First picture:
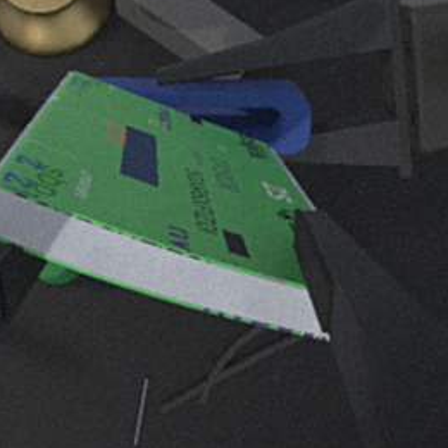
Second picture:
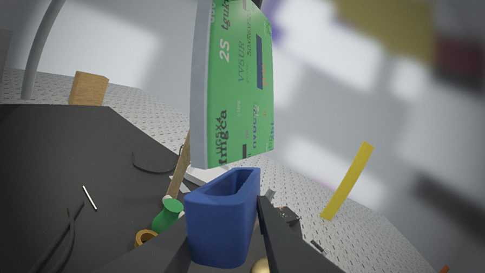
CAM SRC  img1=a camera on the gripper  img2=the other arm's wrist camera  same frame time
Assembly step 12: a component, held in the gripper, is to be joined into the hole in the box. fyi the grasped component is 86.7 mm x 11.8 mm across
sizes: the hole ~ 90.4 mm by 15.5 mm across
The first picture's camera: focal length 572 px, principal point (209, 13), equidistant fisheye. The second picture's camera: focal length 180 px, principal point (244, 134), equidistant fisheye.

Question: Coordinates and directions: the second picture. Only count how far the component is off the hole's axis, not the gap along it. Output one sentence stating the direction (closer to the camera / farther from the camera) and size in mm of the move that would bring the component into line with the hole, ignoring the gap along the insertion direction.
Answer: Move it 1.2 mm closer to the camera.
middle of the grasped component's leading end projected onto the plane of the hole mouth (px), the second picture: (244, 176)
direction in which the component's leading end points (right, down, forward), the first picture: [-0.10, -0.07, 0.99]
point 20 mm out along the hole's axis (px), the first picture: (172, 140)
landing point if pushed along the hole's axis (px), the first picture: (170, 113)
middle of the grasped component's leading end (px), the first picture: (167, 122)
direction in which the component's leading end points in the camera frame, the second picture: [0.00, 1.00, 0.05]
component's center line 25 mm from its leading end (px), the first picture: (169, 141)
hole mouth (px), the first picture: (175, 125)
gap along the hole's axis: 14.3 mm
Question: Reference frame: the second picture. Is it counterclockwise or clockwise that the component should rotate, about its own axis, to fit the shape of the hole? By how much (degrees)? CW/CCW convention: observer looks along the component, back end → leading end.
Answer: 22° counterclockwise
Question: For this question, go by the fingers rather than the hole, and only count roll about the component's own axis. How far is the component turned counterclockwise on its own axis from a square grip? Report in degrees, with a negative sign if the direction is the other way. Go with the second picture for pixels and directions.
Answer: -22
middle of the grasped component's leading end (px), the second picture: (243, 155)
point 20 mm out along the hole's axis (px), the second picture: (235, 147)
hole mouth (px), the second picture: (235, 177)
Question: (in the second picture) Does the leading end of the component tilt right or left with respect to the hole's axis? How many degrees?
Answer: 0°
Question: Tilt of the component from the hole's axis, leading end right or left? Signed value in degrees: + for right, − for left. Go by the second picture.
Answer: 0
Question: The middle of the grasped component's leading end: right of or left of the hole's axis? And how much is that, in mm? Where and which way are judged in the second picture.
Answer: 5.5 mm right
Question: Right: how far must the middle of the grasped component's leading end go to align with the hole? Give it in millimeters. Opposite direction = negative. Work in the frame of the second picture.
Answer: -5.5
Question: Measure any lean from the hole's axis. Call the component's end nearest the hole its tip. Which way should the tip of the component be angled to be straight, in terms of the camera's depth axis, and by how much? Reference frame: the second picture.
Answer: Toward the camera, 6°
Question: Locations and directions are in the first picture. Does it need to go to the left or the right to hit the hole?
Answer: right
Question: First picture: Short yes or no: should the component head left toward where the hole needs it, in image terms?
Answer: No
